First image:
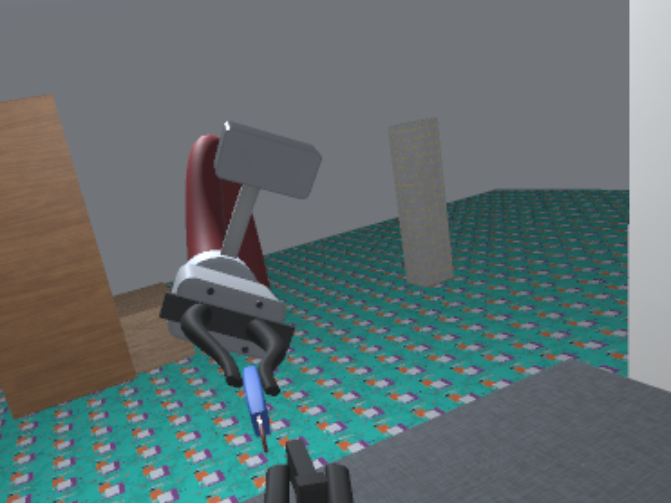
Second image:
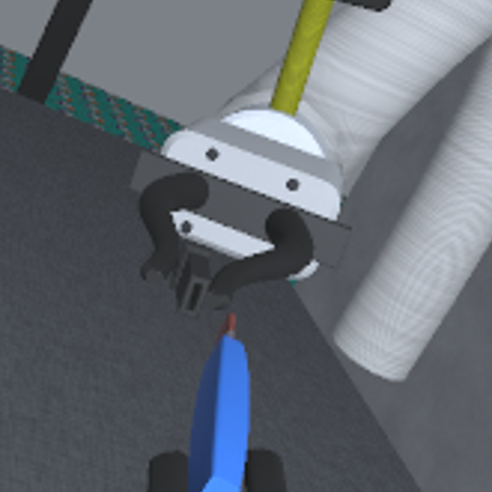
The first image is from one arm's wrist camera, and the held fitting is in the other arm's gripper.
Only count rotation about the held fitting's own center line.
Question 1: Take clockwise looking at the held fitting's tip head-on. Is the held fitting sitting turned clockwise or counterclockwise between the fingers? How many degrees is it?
30° counterclockwise
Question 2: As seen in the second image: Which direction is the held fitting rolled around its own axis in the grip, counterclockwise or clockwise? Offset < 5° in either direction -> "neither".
clockwise
